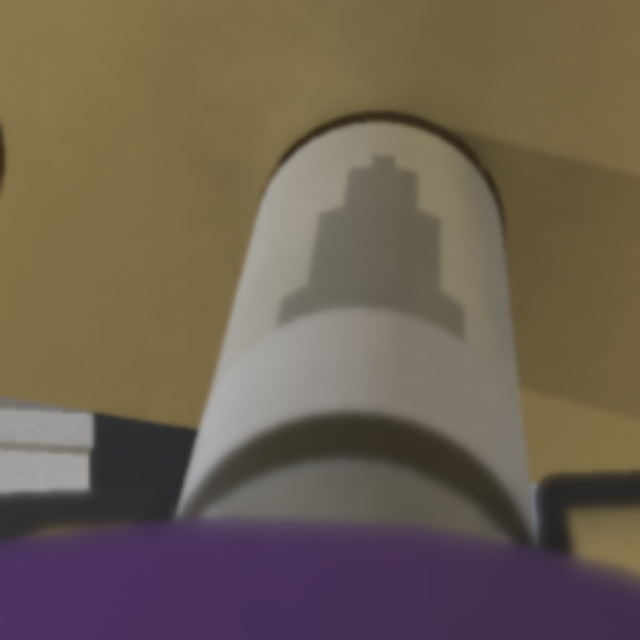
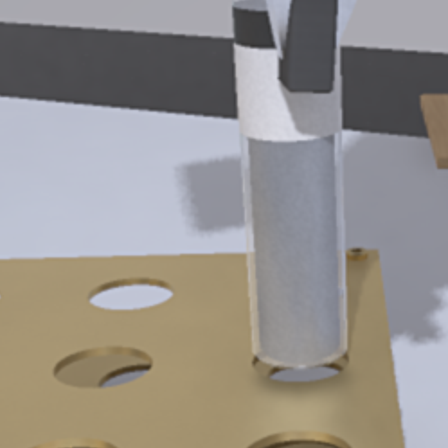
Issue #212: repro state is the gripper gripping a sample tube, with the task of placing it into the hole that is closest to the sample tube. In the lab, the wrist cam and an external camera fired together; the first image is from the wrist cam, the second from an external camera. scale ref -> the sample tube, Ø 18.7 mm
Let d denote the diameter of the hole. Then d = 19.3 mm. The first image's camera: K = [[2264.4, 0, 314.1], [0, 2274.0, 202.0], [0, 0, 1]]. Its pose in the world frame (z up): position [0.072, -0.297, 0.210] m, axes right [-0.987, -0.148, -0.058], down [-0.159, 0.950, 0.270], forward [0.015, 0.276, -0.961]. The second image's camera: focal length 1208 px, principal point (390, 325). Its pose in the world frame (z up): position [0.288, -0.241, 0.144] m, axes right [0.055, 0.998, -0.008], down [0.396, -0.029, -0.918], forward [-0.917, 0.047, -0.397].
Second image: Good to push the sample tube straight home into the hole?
Yes. It's lined up and straight, so guide it straight in.

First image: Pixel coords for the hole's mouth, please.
(380, 232)

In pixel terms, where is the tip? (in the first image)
(378, 239)

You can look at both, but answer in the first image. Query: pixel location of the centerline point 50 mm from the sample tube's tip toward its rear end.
(358, 499)

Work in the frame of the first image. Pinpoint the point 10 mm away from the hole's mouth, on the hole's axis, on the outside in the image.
(376, 271)

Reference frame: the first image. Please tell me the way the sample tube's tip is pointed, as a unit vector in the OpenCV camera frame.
[0.05, -0.27, 0.96]

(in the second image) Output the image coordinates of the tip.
(300, 351)

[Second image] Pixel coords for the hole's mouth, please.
(300, 360)

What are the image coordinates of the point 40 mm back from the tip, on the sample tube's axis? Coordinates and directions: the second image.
(291, 155)

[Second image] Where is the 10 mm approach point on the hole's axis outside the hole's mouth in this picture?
(298, 314)

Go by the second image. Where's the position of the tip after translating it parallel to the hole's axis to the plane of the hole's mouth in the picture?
(300, 360)

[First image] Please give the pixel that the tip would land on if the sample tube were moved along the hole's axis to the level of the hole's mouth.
(379, 232)
